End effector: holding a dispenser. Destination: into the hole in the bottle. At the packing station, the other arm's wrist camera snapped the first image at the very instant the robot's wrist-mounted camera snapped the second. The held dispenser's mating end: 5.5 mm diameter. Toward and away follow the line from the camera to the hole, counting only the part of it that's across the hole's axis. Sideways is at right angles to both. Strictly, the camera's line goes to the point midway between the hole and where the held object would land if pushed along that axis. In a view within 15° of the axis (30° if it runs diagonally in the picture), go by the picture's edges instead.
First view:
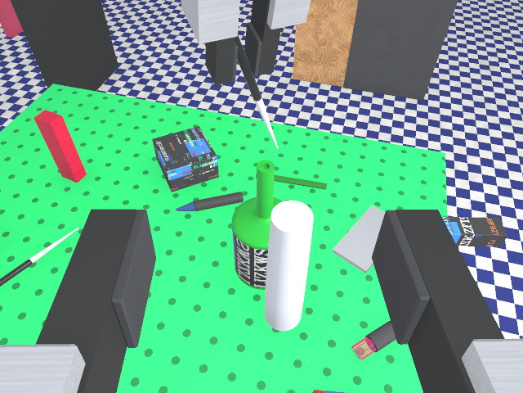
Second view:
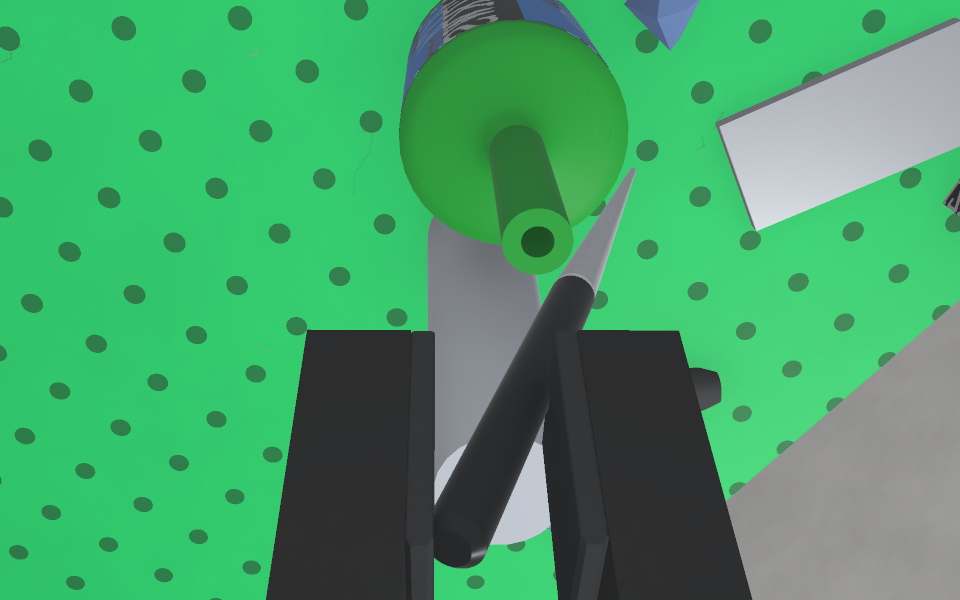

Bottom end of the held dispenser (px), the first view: (277, 148)
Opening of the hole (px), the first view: (265, 166)
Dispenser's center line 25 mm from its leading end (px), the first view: (268, 125)
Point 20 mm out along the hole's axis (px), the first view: (266, 144)
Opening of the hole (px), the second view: (537, 242)
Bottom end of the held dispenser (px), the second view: (632, 170)
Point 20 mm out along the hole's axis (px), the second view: (548, 290)
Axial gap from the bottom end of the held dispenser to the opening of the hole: 0 mm
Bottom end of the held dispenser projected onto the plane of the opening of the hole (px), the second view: (632, 170)
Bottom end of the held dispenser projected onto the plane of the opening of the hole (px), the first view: (277, 148)
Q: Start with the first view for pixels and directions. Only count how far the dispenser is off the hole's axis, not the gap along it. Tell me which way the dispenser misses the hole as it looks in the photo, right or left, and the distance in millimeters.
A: Right, 8 millimeters
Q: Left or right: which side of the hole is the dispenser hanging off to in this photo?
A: right
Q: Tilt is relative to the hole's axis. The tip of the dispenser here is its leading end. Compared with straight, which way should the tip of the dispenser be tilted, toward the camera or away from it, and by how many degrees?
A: Toward the camera, 9°
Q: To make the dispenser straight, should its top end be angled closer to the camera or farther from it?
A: It should be angled farther from the camera.
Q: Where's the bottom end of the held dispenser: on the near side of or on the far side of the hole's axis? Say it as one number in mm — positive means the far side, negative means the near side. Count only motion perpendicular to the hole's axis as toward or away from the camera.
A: 19
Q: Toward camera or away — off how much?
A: 19 mm away from the camera.
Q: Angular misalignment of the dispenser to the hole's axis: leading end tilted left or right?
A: Right
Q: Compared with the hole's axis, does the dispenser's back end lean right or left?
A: Left
